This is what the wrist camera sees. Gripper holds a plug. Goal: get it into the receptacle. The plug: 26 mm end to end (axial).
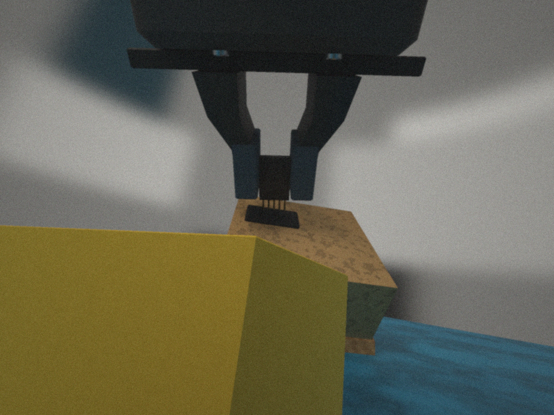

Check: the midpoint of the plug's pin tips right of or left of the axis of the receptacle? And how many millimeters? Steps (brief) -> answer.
Tip at (273, 209), receptacle at (272, 214)
Gap along the axis ≈ 1.0 mm
Pushed straight in, it lands at (273, 210)
Its miss has a component of 0.1 px right
Scale that way ≈ 2.11 px/mm
Offset = 0.1 / 2.11 = 0.0 mm
Answer: 0.0 mm
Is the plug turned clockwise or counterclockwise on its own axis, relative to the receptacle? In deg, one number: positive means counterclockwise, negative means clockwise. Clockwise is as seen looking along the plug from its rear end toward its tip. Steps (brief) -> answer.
Across its tip, its midline runs from (262, 208) to (285, 209)
Matched to the receptacle, that would run from (262, 208) to (285, 209)
So it's rolled about 0°
Answer: 0
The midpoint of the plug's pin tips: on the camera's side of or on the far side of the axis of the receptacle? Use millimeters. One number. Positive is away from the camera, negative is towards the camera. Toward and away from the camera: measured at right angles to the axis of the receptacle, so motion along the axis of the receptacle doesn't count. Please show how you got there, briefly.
Tip at (273, 209), receptacle at (272, 214)
Gap along the axis ≈ 1.0 mm
Pushed straight in, it lands at (273, 210)
Its miss has a component of 3.8 px away from the camera
Scale that way ≈ 0.94 px/mm
Offset = 3.8 / 0.94 = 4.0 mm
Answer: +4.0
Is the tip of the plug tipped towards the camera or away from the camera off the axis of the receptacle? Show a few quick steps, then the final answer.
If it were straight, the plug would be seen about 64° from end-on
It's seen about 58° from end-on
Its rear end leans 64 - 58 = 6° towards the camera, so its tip points away from the camera
Answer: Away
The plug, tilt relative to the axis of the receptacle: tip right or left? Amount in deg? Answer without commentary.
8° right
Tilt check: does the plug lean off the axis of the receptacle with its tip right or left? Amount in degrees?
8° right
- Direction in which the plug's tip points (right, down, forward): [-0.03, 0.85, 0.52]
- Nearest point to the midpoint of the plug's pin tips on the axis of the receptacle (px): (273, 212)
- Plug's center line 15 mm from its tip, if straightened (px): (279, 179)
